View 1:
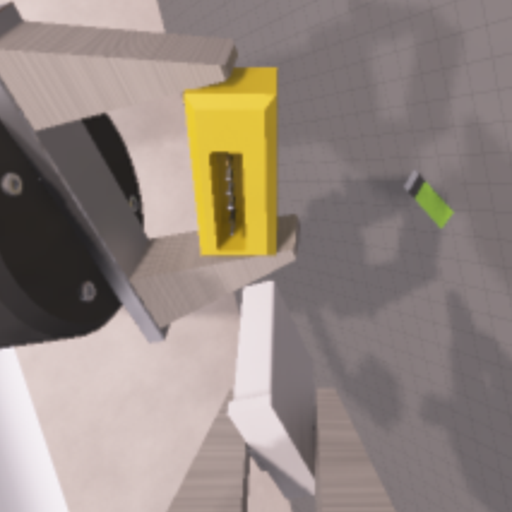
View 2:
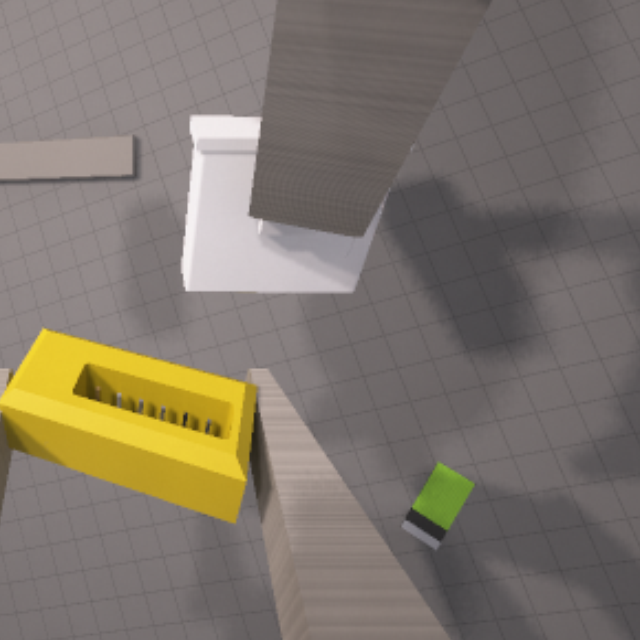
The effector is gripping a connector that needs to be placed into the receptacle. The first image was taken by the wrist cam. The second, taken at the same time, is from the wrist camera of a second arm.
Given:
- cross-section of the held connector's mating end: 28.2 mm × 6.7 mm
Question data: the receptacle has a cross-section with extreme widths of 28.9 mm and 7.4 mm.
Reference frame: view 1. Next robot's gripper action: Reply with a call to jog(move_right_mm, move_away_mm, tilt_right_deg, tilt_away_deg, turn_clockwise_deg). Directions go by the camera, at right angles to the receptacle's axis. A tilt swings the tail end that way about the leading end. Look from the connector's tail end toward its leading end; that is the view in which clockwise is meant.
jog(-13.4, -14.5, 0, 0, 19)
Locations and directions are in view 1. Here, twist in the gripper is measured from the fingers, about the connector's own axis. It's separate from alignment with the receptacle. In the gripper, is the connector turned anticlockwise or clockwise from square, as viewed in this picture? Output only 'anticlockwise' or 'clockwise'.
anticlockwise
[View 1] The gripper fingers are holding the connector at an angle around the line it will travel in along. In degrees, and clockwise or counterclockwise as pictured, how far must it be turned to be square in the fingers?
18.6 degrees, clockwise
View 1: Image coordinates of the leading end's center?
(280, 327)
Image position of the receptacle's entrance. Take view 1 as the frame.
(229, 204)
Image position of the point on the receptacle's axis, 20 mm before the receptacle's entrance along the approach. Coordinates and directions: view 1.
(220, 265)
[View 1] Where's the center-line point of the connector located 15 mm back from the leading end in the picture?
(279, 389)
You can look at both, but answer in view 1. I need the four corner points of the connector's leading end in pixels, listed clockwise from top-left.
(242, 286), (274, 279), (314, 363), (286, 368)
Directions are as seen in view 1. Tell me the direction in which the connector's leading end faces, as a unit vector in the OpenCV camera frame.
[0.00, -0.58, 0.82]
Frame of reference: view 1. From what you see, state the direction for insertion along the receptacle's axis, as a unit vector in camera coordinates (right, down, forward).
[0.00, -0.58, 0.82]
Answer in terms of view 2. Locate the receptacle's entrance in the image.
(152, 398)
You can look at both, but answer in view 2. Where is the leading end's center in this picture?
(265, 279)
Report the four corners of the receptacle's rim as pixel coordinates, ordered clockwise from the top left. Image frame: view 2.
(85, 362), (235, 403), (229, 441), (70, 393)
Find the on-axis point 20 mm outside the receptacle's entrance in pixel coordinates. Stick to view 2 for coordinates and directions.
(158, 320)
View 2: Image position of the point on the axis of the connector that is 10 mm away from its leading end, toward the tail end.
(276, 232)
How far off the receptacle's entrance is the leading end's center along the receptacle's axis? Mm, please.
23 mm
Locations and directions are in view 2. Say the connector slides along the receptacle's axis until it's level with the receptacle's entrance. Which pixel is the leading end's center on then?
(246, 368)
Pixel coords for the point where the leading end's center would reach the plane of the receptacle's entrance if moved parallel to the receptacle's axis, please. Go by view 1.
(281, 254)
